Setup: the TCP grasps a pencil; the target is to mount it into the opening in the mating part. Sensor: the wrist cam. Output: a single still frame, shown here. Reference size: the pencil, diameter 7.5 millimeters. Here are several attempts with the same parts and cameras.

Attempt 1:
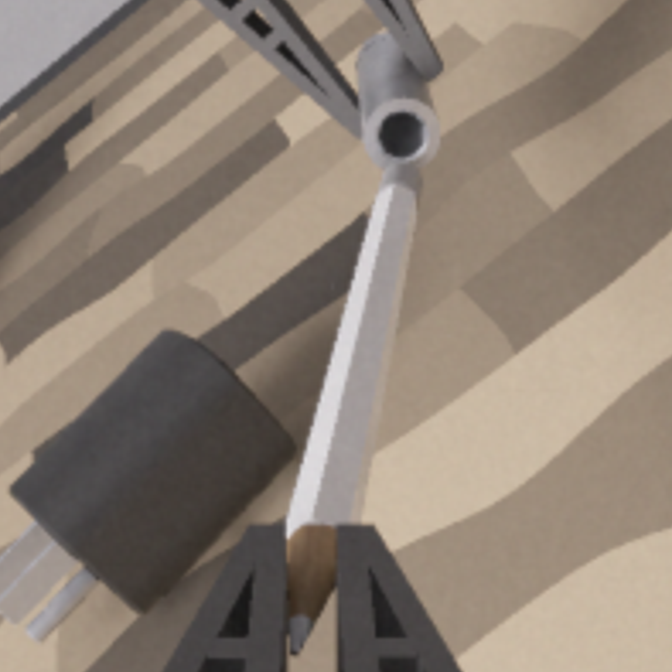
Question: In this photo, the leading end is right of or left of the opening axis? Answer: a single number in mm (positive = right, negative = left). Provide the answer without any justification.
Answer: -1.5

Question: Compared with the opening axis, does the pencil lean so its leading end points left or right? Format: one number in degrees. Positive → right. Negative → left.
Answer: 7

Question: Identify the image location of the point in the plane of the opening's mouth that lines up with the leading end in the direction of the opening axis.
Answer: (402, 179)

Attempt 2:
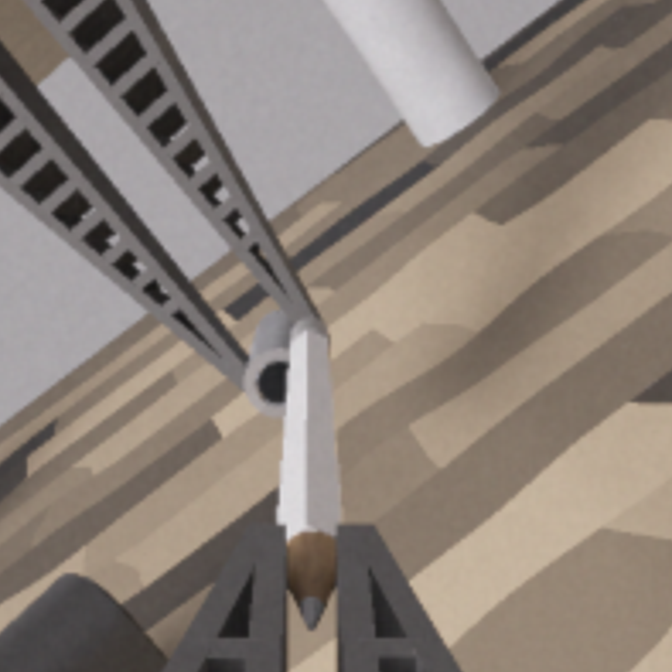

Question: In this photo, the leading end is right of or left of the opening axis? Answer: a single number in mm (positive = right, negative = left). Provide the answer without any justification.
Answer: 6.0

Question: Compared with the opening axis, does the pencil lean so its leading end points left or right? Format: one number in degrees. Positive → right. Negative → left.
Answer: 0

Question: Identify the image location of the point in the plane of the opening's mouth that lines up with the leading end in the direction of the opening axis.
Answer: (310, 335)

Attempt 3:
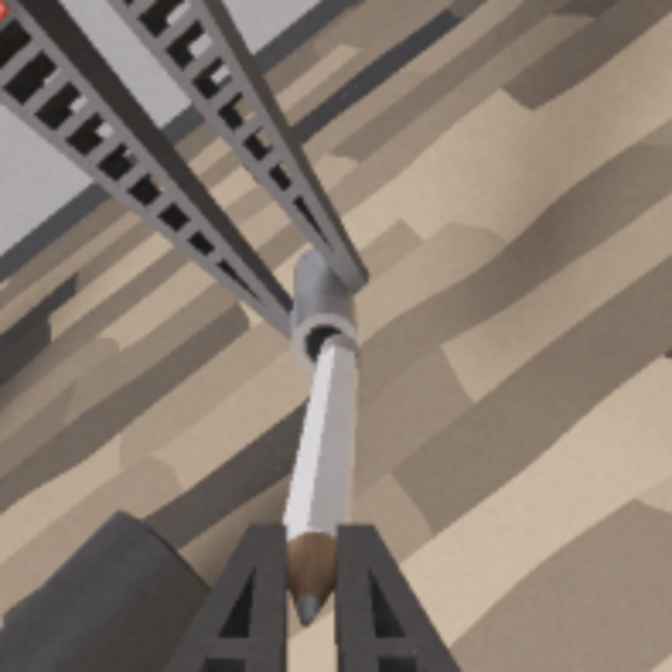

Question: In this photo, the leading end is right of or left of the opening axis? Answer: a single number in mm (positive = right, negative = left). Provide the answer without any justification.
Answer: 2.8

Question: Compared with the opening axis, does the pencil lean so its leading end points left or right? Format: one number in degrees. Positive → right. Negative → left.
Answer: 2

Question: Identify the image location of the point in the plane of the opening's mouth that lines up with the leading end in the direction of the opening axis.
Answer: (338, 331)

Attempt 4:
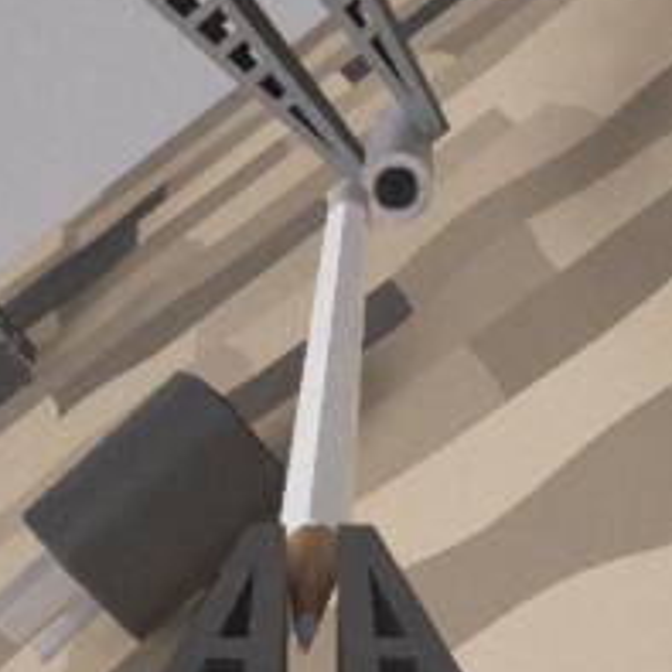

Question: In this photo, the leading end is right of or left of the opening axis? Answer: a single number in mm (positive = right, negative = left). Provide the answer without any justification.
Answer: -8.2

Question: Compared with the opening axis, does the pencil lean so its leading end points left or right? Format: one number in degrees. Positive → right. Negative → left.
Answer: -2

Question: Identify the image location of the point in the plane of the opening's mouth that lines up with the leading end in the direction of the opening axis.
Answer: (353, 187)

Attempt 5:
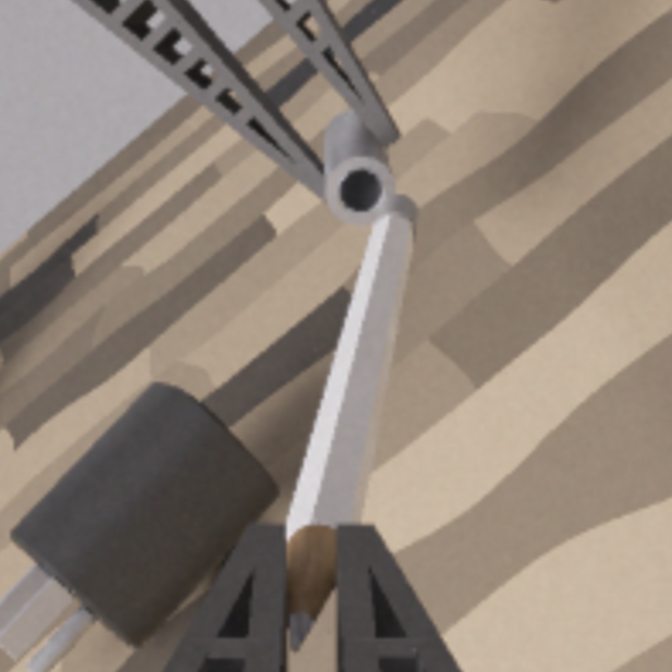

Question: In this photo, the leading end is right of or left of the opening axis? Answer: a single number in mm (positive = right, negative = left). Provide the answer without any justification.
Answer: 6.2

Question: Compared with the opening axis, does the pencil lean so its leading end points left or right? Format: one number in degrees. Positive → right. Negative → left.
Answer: 7

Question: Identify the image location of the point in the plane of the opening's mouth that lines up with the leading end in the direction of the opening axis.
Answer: (392, 188)

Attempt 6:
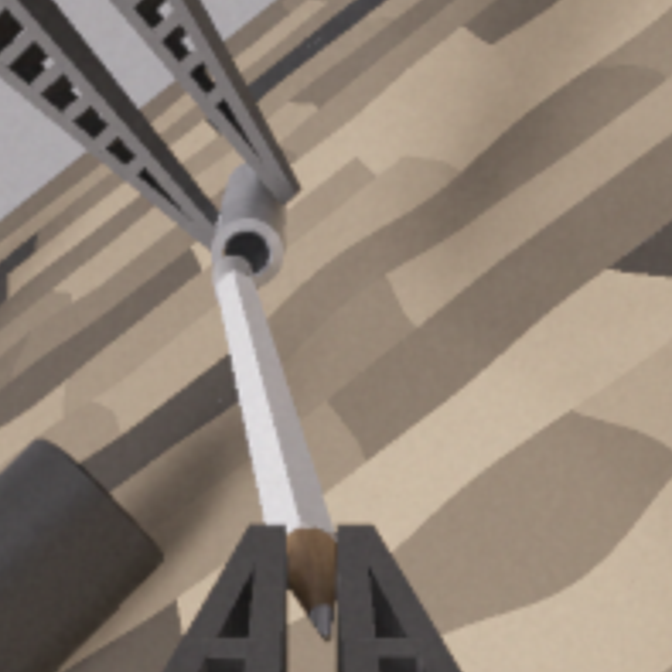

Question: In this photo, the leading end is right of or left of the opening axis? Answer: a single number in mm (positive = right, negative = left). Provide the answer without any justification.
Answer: -2.2

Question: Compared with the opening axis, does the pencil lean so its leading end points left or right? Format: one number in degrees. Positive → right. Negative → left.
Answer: -5

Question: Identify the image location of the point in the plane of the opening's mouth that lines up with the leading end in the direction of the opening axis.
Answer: (232, 269)

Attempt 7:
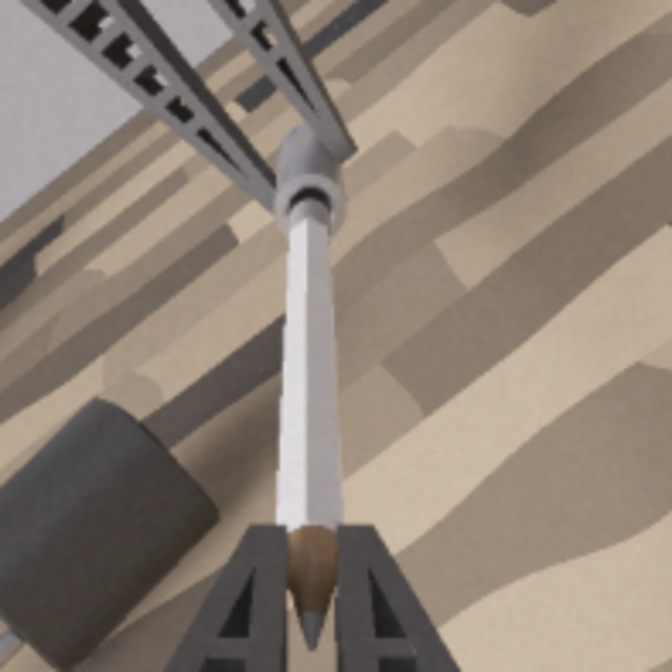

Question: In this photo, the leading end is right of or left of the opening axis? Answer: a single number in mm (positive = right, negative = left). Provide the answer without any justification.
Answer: 0.0

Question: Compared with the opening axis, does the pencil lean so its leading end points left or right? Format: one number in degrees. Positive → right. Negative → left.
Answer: 0

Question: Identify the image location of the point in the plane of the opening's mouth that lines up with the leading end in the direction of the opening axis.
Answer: (310, 209)

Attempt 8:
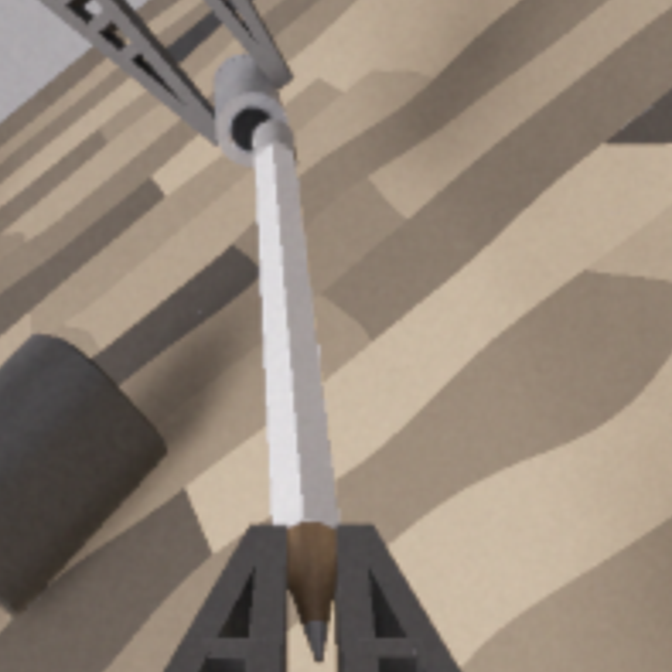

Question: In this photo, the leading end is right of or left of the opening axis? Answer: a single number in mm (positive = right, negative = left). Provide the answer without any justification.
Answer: 3.3

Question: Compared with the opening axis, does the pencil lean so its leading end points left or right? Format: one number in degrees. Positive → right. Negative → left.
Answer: 1

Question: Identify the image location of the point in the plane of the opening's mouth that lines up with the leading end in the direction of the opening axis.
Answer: (270, 125)
